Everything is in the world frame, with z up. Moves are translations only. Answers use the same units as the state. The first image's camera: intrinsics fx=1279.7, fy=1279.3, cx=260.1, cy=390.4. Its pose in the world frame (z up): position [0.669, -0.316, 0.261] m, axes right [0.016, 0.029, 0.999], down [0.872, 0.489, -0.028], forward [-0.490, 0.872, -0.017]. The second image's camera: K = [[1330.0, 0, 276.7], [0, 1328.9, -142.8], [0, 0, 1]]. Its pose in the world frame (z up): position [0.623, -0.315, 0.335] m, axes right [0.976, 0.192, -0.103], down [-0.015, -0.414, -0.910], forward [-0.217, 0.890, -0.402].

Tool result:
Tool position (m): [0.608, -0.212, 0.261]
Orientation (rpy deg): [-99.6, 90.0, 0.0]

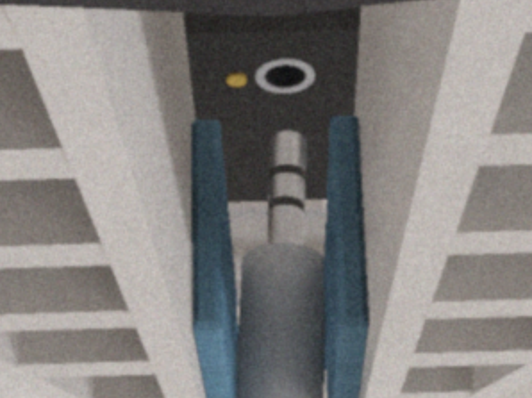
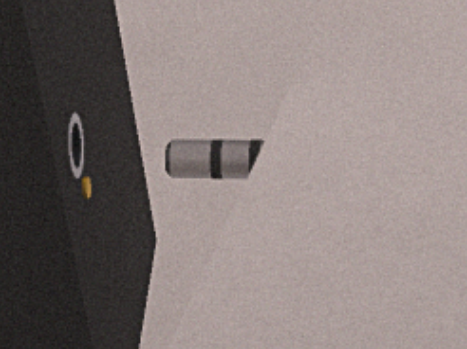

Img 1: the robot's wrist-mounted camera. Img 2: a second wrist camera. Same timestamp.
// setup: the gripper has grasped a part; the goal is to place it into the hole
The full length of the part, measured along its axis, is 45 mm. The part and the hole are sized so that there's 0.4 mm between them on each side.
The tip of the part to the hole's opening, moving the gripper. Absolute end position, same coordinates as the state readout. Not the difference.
[0.599, -0.210, 0.261]
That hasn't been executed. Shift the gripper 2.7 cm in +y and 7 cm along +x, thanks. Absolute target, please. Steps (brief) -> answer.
Now at [0.608, -0.212, 0.261]
Move by [0.070, 0.027, 0.000]
x: 0.608 + 0.070 = 0.678
y: -0.212 + 0.027 = -0.185
z: 0.261 + 0.000 = 0.261
Answer: [0.678, -0.185, 0.261]
